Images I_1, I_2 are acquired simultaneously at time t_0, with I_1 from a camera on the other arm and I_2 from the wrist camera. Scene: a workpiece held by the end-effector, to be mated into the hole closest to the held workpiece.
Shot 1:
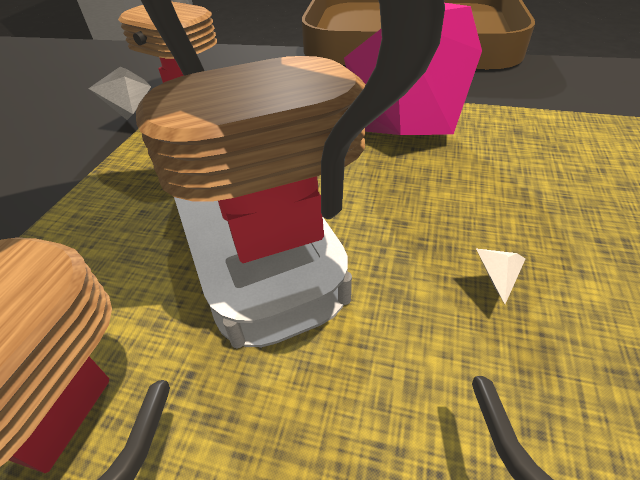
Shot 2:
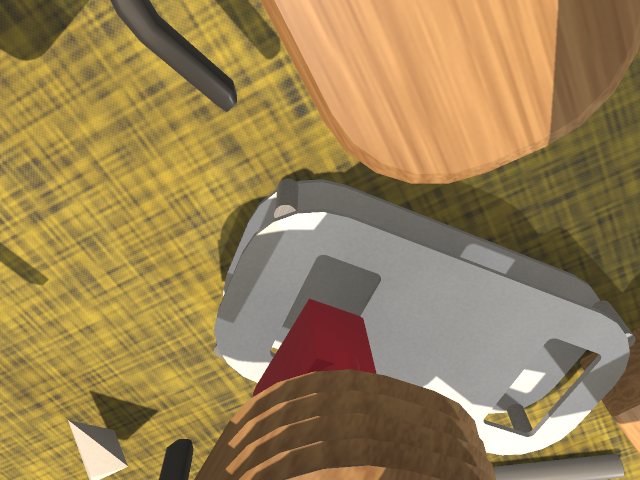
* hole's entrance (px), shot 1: (272, 258)
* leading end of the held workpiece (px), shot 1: (278, 240)
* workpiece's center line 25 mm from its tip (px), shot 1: (267, 178)
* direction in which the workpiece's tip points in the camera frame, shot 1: [0.07, 0.76, 0.65]
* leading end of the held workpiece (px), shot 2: (305, 352)
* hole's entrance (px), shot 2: (323, 317)
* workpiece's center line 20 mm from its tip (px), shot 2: (313, 425)
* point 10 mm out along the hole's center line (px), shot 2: (323, 345)
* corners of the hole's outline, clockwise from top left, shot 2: (319, 252), (383, 275), (326, 374), (267, 355)
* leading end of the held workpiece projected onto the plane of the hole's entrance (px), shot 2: (306, 320)
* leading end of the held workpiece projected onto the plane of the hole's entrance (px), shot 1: (281, 262)

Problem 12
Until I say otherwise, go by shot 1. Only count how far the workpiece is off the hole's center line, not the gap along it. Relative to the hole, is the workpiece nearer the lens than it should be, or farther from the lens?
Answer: Nearer

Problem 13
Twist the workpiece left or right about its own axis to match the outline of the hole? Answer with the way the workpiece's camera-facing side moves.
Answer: right

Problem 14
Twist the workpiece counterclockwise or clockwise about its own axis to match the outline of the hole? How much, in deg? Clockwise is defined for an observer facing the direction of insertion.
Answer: 4 degrees counterclockwise

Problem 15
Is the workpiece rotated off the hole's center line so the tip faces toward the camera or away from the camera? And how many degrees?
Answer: 5 degrees toward

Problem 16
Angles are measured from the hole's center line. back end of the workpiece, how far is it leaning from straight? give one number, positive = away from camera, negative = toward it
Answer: +5°

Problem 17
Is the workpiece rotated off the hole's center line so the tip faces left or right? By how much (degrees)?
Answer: 1 degree right

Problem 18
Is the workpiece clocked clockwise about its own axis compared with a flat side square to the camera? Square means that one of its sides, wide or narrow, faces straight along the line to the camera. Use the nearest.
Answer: no

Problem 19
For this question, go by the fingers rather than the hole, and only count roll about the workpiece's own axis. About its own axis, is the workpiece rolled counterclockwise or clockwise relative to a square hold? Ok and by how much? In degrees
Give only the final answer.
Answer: 28 degrees clockwise
